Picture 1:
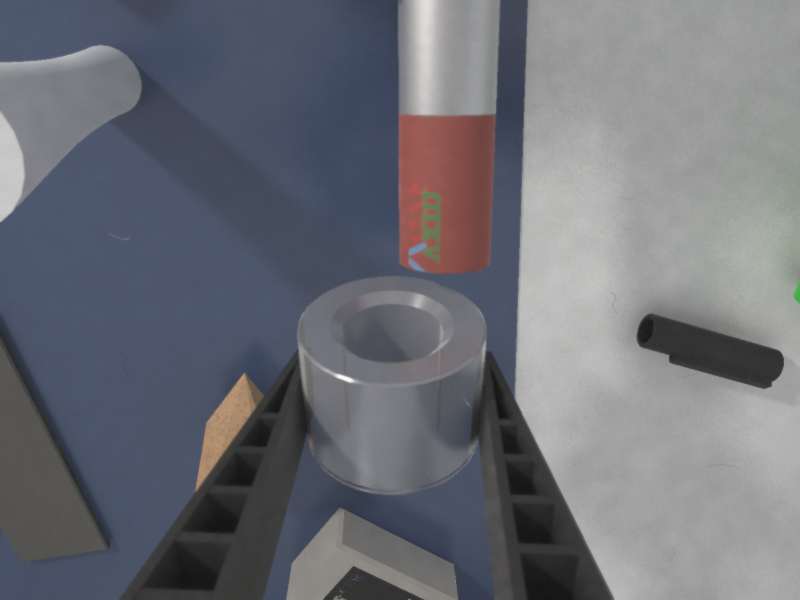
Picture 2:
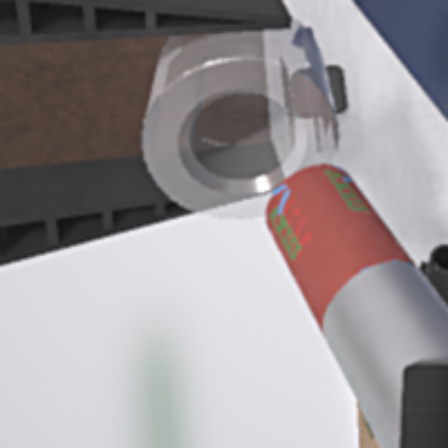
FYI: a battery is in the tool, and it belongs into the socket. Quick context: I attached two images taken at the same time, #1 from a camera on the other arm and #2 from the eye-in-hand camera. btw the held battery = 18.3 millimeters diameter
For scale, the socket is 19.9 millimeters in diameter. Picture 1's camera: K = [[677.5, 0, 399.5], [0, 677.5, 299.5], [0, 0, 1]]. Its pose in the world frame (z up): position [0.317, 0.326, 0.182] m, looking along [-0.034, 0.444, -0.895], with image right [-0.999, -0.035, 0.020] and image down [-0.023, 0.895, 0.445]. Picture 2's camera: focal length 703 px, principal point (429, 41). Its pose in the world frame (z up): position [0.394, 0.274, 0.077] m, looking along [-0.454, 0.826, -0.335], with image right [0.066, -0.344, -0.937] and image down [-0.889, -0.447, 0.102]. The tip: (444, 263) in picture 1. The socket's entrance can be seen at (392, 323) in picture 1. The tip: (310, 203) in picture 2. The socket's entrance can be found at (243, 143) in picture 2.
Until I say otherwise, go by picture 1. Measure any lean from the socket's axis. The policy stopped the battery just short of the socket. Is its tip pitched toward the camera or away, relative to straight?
Its tip is pitched toward the camera.
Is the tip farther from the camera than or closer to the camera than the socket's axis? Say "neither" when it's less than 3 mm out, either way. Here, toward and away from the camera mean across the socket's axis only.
Farther
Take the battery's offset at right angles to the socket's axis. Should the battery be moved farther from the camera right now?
No
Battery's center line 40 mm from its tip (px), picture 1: (448, 53)
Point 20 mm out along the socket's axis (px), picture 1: (391, 231)
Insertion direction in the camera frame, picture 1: [0.00, 0.84, 0.55]
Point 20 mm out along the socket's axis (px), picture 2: (244, 209)
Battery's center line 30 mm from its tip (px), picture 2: (378, 311)
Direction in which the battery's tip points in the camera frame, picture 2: [-0.49, -0.39, 0.78]
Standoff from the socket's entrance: 6.4 mm
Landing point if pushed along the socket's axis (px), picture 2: (308, 183)
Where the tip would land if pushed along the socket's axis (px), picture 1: (443, 290)
